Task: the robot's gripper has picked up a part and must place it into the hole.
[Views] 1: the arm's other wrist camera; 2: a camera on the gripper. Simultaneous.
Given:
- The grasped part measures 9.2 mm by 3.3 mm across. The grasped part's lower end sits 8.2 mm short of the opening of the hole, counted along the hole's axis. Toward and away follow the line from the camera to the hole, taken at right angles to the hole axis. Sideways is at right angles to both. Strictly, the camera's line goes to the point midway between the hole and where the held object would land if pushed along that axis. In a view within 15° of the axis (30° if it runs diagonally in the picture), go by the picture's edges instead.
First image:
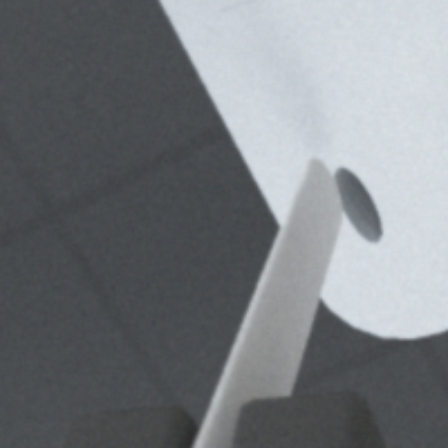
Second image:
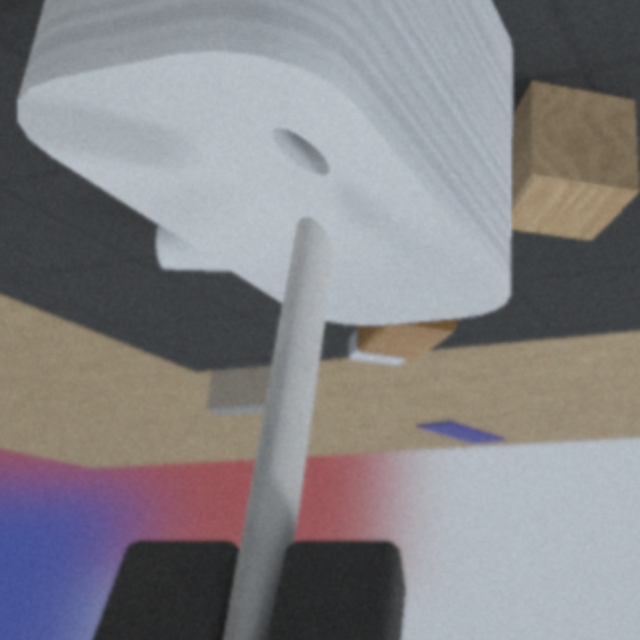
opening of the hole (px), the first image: (358, 205)
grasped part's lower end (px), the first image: (323, 197)
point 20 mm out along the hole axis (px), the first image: (315, 287)
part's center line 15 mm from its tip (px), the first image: (288, 298)
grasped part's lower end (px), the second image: (314, 246)
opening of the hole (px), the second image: (301, 152)
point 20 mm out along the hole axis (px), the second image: (278, 348)
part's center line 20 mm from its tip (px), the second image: (285, 432)
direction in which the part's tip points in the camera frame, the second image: [-0.01, -0.80, 0.60]
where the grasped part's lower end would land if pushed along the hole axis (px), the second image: (322, 173)
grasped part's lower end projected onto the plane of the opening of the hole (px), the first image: (340, 170)

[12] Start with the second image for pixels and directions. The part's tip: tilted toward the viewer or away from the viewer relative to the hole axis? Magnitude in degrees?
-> 14 degrees away

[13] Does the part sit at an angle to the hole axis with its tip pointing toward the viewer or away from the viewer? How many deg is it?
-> 14 degrees away

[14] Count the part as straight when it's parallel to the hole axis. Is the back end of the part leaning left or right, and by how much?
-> Left, 2°

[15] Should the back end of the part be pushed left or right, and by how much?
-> Right, 2°

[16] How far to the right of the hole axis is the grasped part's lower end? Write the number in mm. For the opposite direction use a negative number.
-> 2

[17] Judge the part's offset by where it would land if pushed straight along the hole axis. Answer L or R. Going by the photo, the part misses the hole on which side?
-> R

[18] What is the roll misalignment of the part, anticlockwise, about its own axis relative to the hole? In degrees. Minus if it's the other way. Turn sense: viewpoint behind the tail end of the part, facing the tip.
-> -17

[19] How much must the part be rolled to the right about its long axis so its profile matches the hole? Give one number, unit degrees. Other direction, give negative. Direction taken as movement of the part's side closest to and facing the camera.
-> -17

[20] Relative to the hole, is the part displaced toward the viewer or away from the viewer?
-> Away from the viewer
